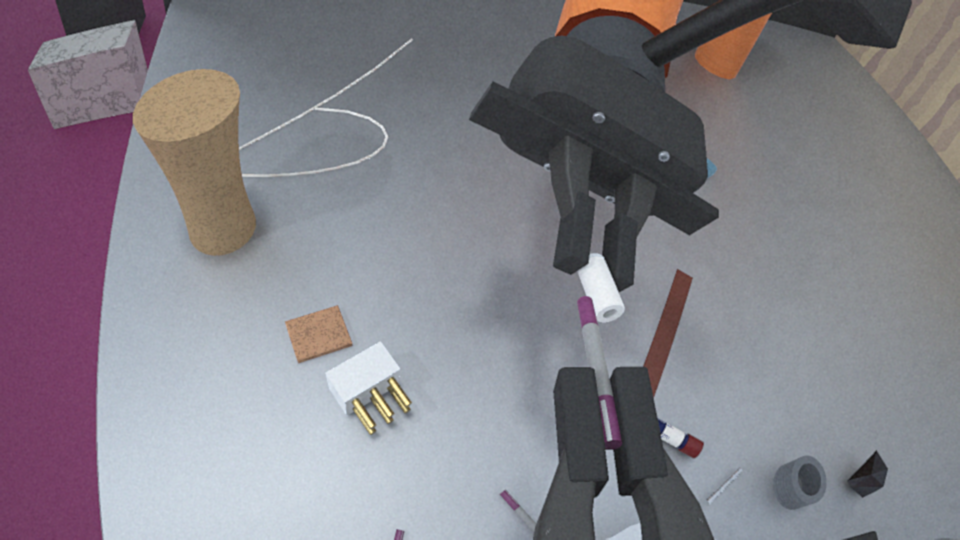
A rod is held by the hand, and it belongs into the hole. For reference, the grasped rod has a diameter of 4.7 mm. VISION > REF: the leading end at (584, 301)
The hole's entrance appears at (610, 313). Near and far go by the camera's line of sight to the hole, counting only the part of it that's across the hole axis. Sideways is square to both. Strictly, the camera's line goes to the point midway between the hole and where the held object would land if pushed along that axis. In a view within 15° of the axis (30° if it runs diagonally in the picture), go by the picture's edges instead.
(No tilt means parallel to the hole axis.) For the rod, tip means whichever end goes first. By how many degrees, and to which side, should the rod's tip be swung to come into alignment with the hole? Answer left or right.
6 degrees, left

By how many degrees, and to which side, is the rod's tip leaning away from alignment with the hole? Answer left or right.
6 degrees, right

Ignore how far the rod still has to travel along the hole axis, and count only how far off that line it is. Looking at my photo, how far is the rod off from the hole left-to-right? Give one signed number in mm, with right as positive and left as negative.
-6.2 mm

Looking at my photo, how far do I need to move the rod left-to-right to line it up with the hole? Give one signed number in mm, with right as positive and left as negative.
+6.2 mm

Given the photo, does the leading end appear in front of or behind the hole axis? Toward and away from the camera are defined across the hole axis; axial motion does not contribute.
In front

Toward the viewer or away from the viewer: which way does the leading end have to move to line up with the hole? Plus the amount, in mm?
Away, 31.8 mm

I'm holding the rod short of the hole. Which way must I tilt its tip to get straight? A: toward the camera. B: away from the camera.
A

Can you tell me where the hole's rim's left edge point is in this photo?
(603, 316)

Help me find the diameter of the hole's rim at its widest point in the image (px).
15 px

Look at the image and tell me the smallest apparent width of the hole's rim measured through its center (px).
8 px

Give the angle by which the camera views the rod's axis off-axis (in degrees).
45 degrees

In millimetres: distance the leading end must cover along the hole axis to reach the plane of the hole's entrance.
11.8 mm

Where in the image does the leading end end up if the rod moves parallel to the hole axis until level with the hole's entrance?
(573, 271)

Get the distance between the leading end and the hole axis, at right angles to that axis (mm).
32.4 mm
